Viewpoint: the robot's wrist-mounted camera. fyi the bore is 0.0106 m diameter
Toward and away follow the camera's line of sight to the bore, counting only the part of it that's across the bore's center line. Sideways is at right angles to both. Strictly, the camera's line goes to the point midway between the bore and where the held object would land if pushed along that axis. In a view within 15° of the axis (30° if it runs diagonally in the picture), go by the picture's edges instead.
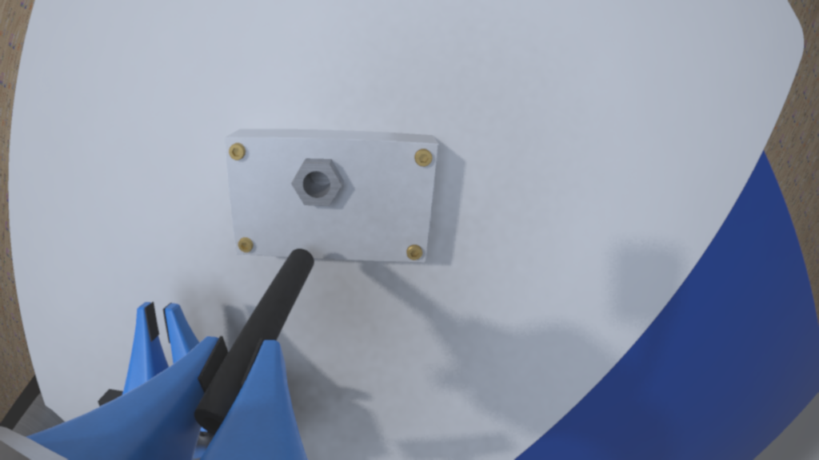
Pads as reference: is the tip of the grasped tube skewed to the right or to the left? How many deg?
4 deg right
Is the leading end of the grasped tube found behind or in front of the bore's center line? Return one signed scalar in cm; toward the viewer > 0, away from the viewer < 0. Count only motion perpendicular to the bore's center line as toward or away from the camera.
-2.8
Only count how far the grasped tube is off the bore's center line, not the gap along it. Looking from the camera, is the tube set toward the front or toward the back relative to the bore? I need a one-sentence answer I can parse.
It is set toward the back.
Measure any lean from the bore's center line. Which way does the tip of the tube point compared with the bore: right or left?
Right
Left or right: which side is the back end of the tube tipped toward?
Left
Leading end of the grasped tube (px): (301, 260)
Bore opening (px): (316, 184)
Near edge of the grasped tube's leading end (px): (305, 249)
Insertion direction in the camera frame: [-0.08, -0.41, 0.91]
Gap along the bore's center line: 0.8 cm
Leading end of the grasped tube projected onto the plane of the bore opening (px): (305, 250)
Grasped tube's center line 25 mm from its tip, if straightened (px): (288, 297)
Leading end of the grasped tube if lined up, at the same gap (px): (313, 191)
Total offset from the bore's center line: 2.9 cm
